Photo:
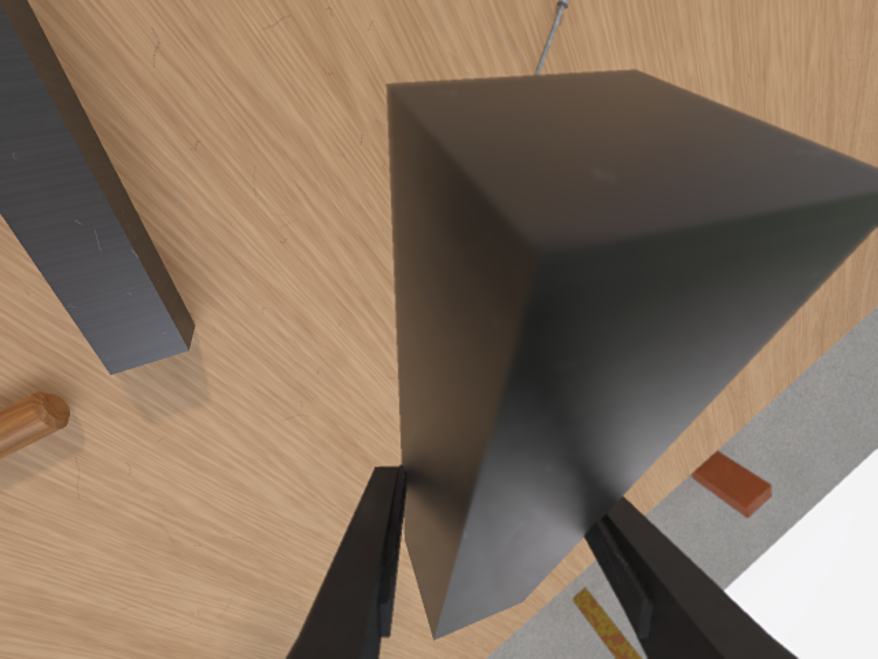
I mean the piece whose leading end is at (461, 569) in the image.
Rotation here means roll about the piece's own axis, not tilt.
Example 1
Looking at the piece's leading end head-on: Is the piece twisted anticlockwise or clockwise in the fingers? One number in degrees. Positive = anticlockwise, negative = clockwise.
-19
